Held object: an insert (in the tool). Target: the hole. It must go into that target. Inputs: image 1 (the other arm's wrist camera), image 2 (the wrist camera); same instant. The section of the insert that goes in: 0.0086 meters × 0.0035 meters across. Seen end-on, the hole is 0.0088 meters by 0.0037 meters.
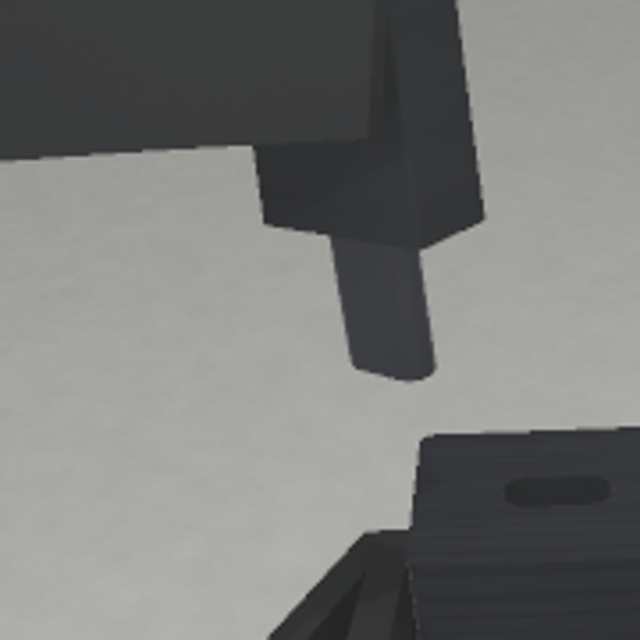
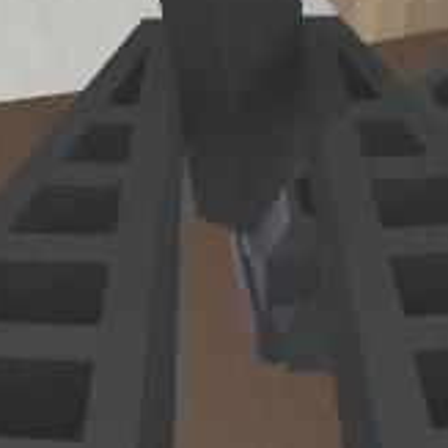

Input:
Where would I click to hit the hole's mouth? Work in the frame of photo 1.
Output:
(556, 491)
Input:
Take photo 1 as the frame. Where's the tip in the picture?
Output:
(393, 367)
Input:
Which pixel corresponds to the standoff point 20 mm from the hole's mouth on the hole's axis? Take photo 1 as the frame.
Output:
(547, 260)
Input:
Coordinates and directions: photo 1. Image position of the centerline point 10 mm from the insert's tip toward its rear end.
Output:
(375, 252)
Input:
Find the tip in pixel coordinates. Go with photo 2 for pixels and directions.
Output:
(266, 236)
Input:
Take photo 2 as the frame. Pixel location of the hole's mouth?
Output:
(310, 195)
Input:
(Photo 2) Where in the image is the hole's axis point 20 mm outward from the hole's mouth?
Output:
(314, 91)
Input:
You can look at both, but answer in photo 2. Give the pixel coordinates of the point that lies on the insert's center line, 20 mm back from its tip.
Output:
(252, 134)
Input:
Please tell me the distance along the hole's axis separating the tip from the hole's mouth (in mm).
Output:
6.6
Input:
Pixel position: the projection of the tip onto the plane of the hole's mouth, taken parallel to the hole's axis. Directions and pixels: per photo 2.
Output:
(266, 267)
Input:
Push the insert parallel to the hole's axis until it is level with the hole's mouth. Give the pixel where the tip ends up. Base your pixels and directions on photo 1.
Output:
(401, 434)
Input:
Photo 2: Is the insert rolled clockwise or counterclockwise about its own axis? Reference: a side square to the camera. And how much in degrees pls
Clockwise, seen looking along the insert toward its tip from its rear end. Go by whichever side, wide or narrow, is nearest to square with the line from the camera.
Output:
33° clockwise
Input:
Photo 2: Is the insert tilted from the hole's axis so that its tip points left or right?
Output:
Right
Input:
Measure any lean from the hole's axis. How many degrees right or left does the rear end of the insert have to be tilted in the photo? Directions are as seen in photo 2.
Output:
5° right.
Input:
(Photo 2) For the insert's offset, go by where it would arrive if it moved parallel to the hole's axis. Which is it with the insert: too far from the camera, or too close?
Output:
Too close to the camera, 14.7 mm.
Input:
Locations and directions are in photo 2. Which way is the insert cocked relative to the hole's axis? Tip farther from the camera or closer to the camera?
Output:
Farther
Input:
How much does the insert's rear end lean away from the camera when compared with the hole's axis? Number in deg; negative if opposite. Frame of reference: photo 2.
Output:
-5
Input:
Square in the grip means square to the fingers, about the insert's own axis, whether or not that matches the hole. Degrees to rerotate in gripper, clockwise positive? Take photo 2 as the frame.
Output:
-29°
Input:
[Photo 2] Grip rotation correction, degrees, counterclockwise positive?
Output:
+29°
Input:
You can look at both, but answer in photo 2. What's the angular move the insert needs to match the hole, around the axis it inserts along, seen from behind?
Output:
37 degrees counterclockwise
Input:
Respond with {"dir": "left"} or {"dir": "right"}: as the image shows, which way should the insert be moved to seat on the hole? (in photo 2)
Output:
{"dir": "right"}
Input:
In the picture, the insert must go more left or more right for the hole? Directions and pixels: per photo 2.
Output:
More right
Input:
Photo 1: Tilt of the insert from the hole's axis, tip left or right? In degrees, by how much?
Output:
3° right
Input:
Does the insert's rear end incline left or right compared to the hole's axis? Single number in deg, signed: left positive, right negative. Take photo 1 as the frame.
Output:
3
